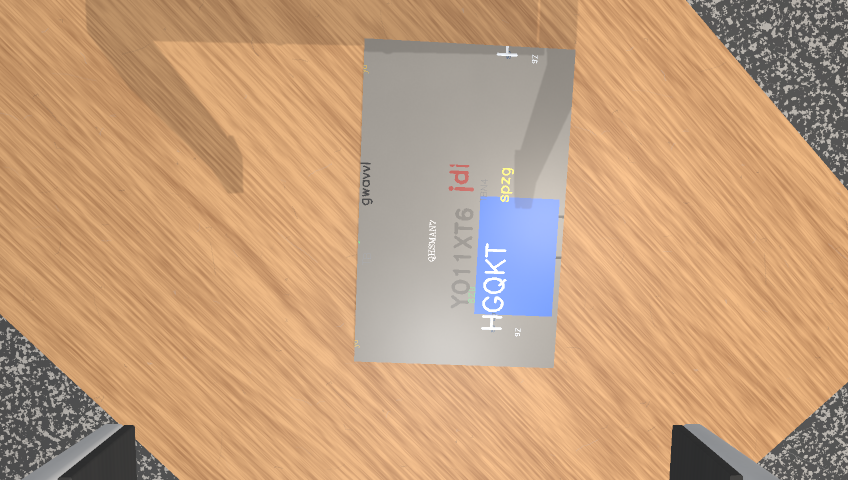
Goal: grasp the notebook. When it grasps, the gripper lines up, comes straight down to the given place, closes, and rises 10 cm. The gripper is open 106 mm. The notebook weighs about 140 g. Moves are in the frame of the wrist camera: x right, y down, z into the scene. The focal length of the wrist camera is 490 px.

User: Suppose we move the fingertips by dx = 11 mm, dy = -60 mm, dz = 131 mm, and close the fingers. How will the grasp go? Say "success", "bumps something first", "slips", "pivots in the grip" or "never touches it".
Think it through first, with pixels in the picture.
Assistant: Open fingertips: (327, 204) and (553, 207)
Their height above the table: 7 mm
Way in: a finger hits the notebook at (558, 192).
Answer: bumps something first
